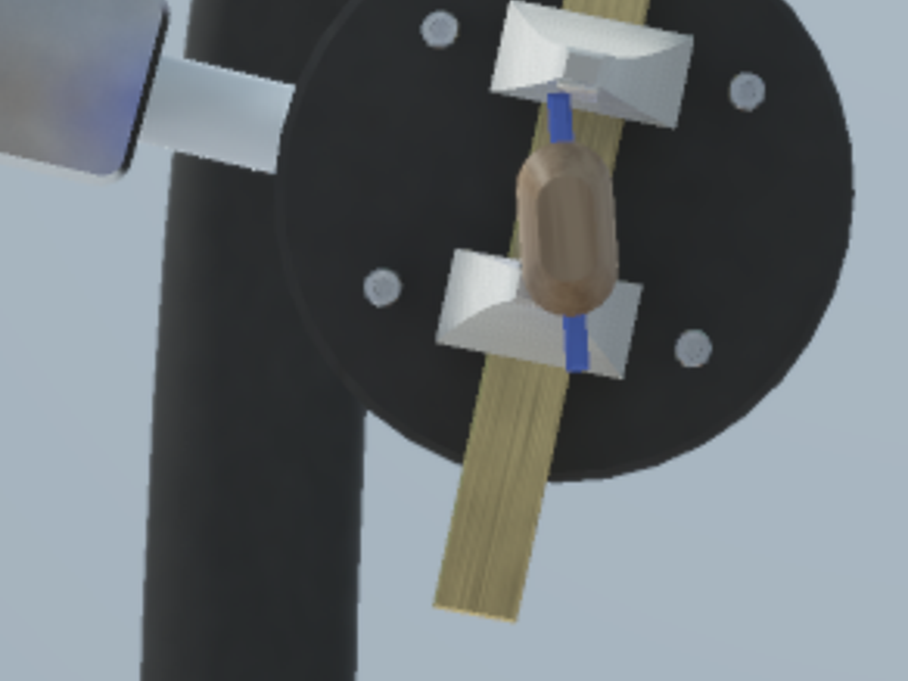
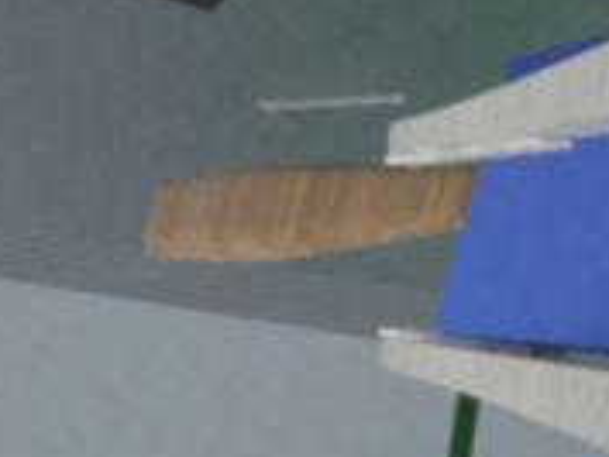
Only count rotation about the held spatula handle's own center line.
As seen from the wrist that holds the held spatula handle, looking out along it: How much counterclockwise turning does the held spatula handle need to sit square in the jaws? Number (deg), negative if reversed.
16
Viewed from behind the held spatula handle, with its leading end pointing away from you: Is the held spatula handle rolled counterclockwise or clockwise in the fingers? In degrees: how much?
16° clockwise
